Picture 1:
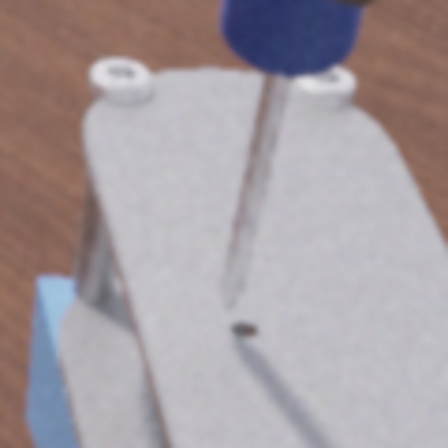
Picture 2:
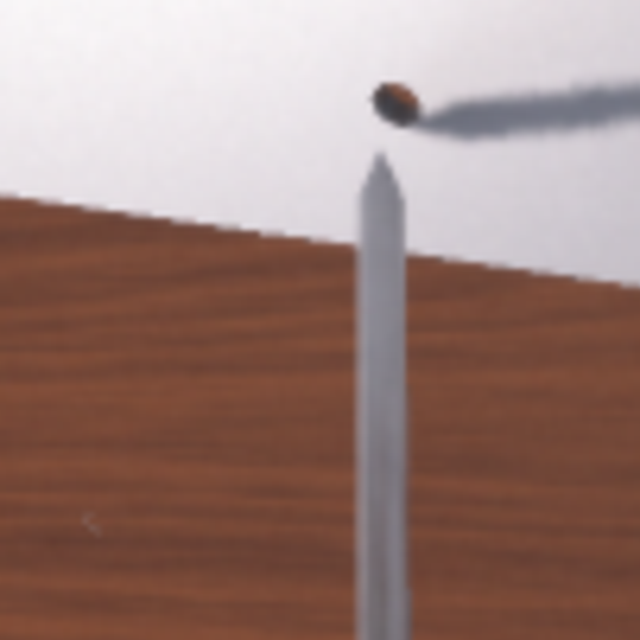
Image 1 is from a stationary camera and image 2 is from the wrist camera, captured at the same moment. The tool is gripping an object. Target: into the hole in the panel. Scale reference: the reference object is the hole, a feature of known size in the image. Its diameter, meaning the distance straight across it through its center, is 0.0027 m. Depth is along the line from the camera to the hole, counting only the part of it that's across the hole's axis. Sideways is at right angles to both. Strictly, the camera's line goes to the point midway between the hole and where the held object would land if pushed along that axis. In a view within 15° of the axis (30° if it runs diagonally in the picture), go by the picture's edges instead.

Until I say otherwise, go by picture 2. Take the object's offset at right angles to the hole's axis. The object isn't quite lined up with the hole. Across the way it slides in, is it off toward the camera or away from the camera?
away
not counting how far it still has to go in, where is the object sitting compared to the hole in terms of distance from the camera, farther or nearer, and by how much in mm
farther, 1.8 mm
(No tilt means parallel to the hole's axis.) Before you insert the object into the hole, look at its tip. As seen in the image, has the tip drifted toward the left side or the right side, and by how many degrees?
The left side, 20.3 degrees
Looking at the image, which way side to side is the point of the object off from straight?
Left
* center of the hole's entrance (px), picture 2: [396, 104]
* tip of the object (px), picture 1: [227, 311]
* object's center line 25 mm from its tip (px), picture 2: [383, 517]
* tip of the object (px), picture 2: [380, 153]
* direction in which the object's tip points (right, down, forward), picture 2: [0.00, -0.75, 0.66]
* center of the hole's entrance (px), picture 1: [244, 329]
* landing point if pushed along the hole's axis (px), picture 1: [224, 326]
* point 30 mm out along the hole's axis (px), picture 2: [151, 501]
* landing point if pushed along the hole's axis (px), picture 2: [393, 133]
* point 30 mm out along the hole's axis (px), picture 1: [292, 46]
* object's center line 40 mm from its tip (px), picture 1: [288, 28]
